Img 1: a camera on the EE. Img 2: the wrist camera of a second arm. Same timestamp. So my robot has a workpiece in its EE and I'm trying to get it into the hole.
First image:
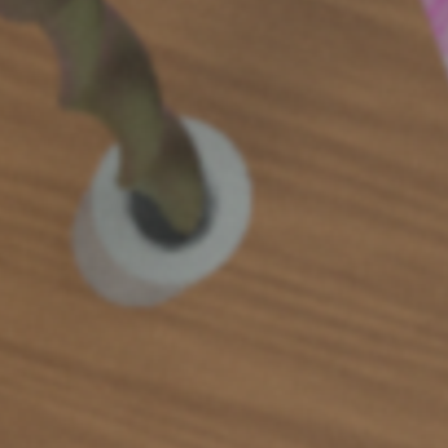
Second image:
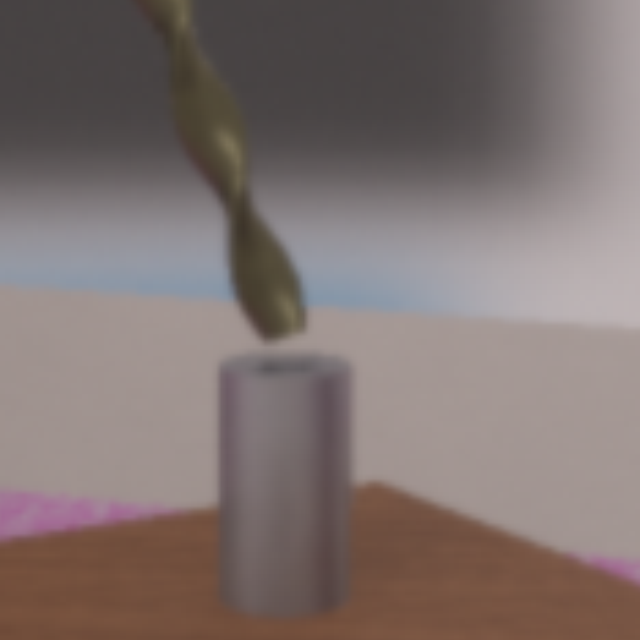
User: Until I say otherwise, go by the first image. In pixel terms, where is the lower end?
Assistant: [175, 196]

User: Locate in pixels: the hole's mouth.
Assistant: [171, 201]

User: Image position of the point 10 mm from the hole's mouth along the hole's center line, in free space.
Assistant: [183, 187]

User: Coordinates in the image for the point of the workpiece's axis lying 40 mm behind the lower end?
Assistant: [91, 60]

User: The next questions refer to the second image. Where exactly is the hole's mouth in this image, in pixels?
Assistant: [285, 364]

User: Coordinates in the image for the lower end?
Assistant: [285, 337]

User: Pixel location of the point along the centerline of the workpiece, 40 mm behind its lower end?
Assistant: [189, 68]

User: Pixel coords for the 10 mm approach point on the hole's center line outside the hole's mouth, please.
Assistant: [285, 293]

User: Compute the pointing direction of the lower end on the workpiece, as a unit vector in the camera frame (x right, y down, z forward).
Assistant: [0.34, 0.94, -0.03]

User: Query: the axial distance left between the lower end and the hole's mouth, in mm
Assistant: 3.8 mm

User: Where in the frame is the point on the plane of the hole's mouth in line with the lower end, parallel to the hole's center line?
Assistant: [284, 364]

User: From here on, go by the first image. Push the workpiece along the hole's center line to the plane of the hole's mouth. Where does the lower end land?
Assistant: [170, 201]

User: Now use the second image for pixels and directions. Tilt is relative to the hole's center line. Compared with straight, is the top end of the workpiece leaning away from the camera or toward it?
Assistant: Away

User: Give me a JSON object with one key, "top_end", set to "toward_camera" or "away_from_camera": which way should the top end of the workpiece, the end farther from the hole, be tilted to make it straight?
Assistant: {"top_end": "toward_camera"}

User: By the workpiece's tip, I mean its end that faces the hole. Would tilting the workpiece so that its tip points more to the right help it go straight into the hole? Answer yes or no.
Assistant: no

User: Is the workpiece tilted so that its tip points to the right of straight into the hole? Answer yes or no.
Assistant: yes

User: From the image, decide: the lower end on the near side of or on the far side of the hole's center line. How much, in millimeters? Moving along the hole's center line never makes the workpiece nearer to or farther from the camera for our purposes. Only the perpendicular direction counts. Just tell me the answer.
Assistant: 0.0 mm

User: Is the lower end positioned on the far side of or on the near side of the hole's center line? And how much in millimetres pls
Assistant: 0.0 mm

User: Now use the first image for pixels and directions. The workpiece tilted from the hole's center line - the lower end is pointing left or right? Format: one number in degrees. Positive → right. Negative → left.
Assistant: 19

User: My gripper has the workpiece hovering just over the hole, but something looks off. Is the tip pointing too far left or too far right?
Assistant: Too far right.

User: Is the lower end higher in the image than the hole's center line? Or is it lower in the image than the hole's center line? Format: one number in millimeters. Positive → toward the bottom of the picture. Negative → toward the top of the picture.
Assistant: 0.0
